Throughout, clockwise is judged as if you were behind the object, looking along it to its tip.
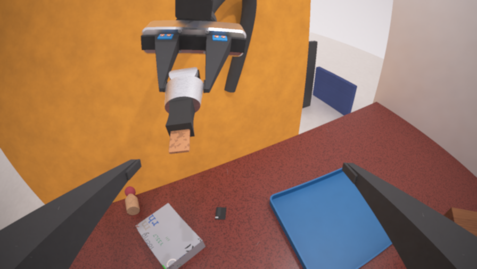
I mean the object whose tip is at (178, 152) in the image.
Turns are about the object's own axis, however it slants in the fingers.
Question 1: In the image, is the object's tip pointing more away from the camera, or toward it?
Toward
